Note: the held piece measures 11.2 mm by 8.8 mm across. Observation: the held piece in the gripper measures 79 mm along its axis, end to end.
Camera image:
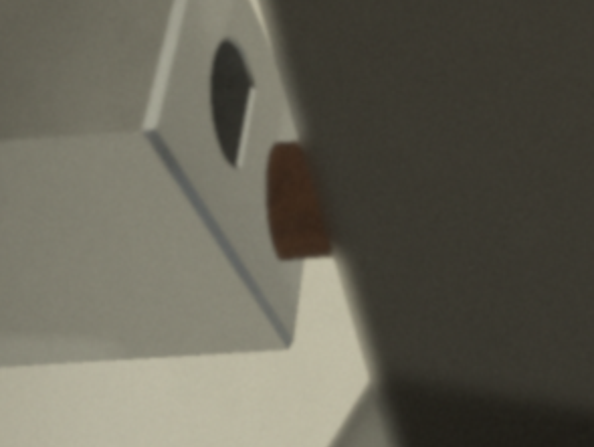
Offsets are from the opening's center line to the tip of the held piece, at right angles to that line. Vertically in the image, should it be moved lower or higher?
Higher

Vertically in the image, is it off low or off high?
Low

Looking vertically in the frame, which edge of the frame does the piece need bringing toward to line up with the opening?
The top edge

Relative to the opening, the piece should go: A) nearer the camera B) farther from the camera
B

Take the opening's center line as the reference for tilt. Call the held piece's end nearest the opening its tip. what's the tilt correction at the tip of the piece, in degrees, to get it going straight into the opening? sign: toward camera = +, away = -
-4°
